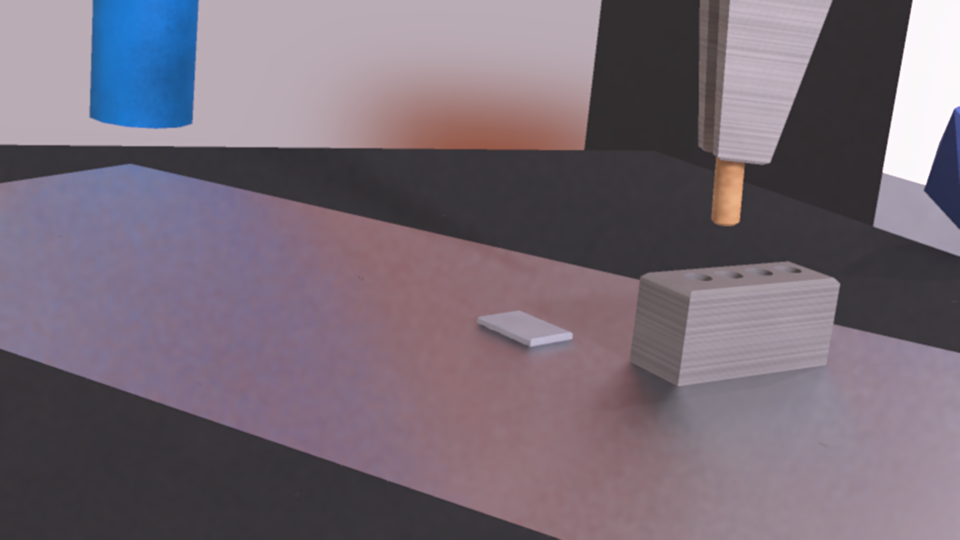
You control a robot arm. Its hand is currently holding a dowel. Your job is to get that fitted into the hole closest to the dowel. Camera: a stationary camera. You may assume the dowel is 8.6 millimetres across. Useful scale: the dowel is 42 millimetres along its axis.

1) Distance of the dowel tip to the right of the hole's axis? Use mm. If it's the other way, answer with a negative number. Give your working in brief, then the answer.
Bottom at (725, 222), hole at (729, 274)
Gap along the axis ≈ 16.4 mm
Pushed straight in, it lands at (717, 273)
Its miss has a component of 11.3 px to the left
Scale that way ≈ 3.24 px/mm
Offset = 11.3 / 3.24 = 3.5 mm
Answer: -3.5

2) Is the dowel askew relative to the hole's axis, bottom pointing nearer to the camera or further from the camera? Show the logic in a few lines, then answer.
If it were straight, the dowel would be seen about 78° from end-on
It's seen about 72° from end-on
Its top leans 78 - 72 = 6° nearer to the camera, so its bottom points further from the camera
Answer: further

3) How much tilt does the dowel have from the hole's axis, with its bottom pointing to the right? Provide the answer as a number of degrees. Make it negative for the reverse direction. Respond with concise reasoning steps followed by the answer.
Bottom at (725, 222)
10 mm back along its center line: (727, 191)
If it were straight, that would be at (729, 191)
The difference has a component of 1.9 px to the left
At about 3.3 px/mm, that's 1.9 / 3.3 = 0.6 mm
Its top leans asin(0.6 / 10) = 3° that way, so its bottom points to the right
Answer: 3

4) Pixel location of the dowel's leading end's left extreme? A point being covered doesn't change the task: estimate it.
(714, 221)

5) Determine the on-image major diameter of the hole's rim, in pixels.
29

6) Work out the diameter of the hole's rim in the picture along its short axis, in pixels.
7

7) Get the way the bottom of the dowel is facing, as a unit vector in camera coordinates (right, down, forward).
[-0.01, 0.93, 0.36]

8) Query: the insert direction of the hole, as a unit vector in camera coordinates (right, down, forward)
[-0.09, 0.96, 0.26]

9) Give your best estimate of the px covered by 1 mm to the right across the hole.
3.2
